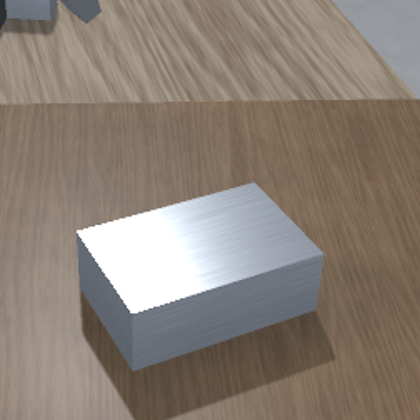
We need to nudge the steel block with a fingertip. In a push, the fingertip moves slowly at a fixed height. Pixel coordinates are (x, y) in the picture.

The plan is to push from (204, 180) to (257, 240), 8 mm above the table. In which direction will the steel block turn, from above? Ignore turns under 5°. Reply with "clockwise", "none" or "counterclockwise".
clockwise
